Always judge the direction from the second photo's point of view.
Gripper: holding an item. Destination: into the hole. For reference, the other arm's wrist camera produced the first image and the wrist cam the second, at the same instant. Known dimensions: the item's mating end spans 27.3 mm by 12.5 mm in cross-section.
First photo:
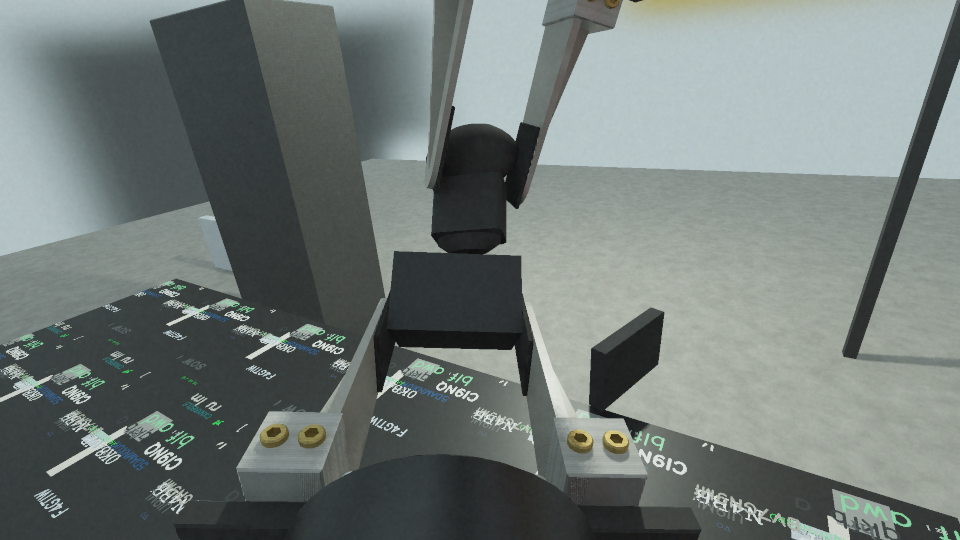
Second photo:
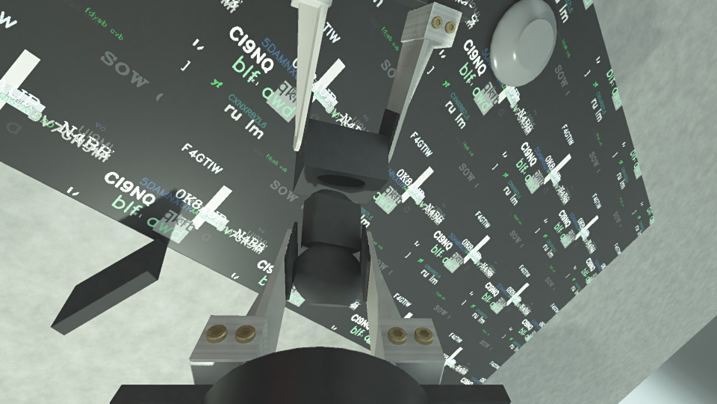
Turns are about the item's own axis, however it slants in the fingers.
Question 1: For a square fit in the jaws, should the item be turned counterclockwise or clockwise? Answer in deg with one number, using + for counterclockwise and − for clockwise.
30
